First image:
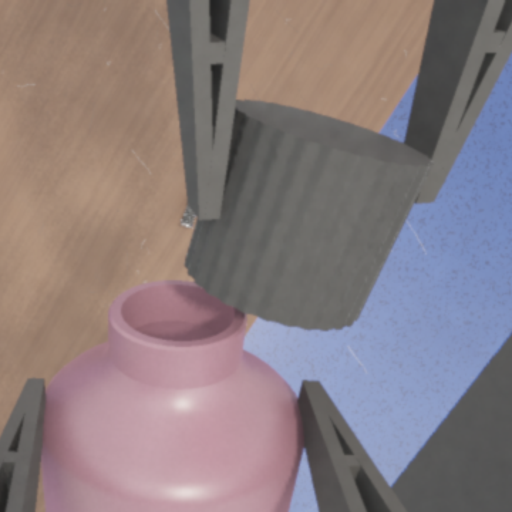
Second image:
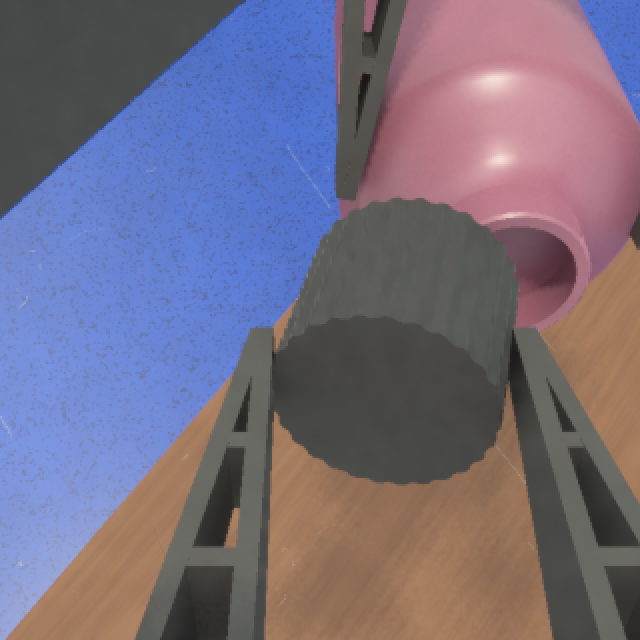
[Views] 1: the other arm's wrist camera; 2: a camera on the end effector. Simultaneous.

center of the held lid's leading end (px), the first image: (270, 285)
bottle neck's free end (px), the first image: (177, 311)
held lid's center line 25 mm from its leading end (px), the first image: (320, 157)
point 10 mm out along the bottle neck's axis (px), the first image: (180, 265)
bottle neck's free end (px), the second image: (510, 281)
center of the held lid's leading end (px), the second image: (413, 286)
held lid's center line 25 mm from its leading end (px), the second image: (387, 386)
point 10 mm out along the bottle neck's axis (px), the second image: (519, 317)
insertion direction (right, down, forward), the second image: [0.00, -0.70, 0.71]
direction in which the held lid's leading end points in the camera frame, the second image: [0.23, -0.70, 0.68]
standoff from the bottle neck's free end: 6 mm
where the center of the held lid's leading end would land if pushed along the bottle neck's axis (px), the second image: (411, 267)
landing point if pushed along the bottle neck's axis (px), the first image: (266, 310)
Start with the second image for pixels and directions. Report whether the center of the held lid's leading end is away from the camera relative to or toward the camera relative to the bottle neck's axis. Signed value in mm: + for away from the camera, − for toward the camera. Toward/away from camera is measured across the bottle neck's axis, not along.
-7
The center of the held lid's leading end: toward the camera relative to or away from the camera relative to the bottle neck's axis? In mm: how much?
toward, 7 mm
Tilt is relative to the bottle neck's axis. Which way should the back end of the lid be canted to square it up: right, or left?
It should be canted right.
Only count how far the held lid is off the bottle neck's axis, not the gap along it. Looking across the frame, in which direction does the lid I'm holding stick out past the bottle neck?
To the left.
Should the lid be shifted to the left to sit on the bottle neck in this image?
No
